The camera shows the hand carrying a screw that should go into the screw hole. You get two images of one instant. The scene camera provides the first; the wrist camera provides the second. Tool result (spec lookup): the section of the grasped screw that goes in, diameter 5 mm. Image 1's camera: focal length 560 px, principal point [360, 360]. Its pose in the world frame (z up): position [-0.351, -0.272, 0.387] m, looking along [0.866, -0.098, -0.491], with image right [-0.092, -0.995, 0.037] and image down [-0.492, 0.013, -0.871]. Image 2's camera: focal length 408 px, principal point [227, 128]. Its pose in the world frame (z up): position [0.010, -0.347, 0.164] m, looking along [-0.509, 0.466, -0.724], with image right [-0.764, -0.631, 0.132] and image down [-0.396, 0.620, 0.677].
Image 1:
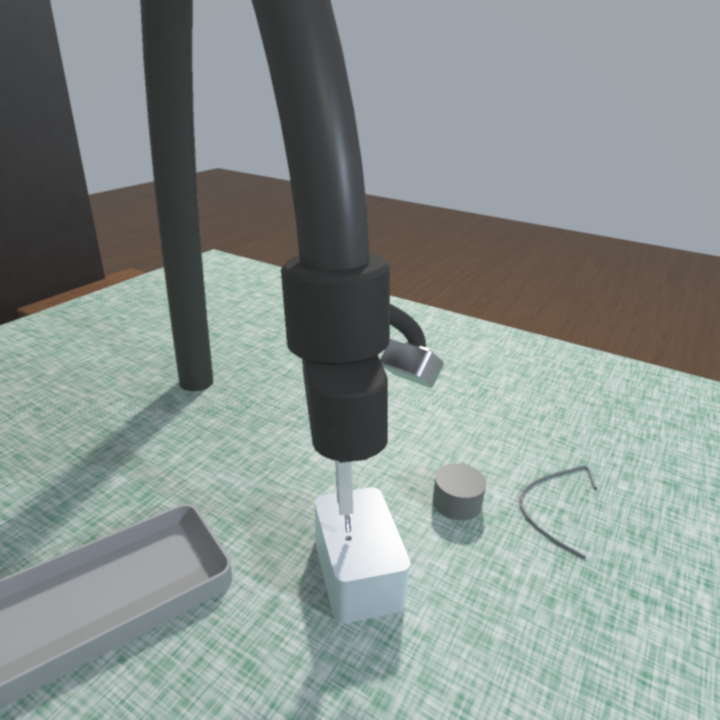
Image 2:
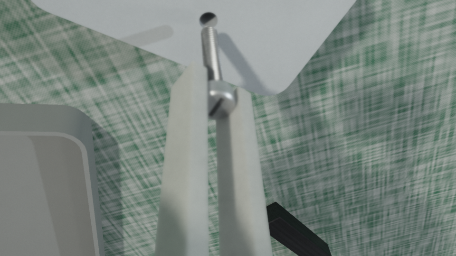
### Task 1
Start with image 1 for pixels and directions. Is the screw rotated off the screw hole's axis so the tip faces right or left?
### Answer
right
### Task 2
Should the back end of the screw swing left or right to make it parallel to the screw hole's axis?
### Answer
right
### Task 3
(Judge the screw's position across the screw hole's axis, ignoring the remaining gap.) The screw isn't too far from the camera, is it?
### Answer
Yes, it is.
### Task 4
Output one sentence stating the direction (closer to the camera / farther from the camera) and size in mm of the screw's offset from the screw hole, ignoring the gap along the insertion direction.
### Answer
The screw is 0.7 mm farther from the camera.
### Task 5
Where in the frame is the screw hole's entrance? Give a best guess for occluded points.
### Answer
[348, 538]
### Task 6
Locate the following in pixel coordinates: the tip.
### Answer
[348, 530]
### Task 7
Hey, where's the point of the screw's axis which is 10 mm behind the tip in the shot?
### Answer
[348, 521]
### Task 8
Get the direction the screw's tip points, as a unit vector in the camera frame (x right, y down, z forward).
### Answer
[0.03, 0.87, 0.49]
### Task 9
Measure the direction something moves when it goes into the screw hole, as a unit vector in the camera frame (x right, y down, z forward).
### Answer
[-0.04, 0.87, 0.49]
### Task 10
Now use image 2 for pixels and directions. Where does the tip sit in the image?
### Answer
[209, 32]
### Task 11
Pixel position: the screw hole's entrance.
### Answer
[208, 20]
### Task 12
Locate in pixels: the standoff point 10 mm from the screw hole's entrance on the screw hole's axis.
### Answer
[211, 37]
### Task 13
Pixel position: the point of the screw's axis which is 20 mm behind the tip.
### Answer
[212, 73]
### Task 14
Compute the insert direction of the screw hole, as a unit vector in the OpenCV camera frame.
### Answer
[-0.13, -0.68, 0.72]
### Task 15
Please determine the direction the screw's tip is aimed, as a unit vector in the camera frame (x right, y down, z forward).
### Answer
[-0.08, -0.71, 0.70]
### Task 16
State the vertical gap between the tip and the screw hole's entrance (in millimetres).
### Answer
7.7
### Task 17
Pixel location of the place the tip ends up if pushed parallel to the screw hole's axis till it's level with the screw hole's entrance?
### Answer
[206, 19]
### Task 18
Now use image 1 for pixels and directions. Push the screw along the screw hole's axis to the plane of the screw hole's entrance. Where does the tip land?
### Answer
[348, 537]
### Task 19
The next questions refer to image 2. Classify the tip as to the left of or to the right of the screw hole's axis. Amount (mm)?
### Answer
0.5 mm left
